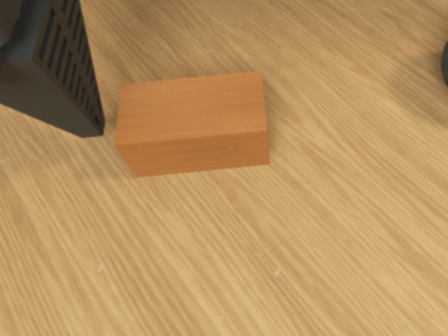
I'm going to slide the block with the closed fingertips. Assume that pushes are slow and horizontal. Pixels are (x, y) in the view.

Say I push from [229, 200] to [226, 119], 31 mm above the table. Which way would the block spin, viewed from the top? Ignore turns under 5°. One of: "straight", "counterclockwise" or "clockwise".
counterclockwise
